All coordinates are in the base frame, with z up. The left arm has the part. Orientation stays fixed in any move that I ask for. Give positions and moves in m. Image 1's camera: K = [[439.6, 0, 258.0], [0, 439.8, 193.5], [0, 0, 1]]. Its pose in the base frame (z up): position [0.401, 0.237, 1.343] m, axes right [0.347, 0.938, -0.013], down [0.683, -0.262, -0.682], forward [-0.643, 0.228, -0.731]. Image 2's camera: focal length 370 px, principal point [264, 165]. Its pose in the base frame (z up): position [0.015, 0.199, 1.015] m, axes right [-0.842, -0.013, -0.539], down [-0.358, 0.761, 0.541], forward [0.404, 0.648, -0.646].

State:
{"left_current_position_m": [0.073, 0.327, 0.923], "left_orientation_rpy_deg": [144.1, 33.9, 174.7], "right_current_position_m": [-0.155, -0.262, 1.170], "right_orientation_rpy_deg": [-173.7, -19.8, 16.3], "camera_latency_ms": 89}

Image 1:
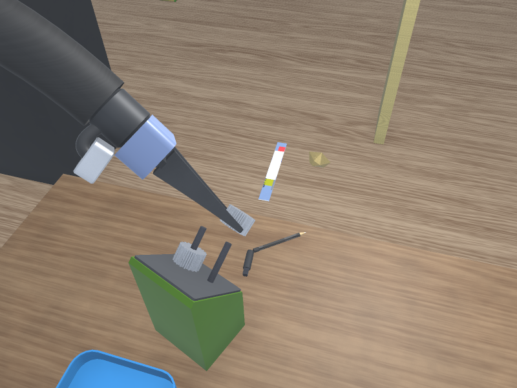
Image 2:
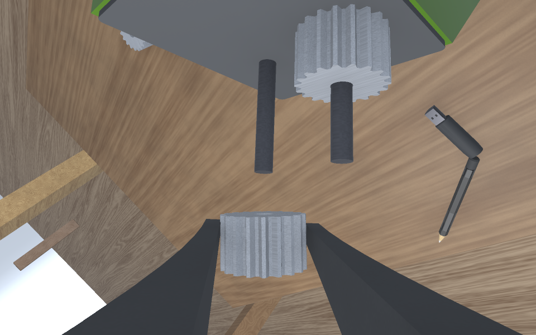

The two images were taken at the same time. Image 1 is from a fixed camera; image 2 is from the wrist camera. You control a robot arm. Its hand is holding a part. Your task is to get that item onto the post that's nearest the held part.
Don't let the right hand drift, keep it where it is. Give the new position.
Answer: [-0.155, -0.262, 1.170]
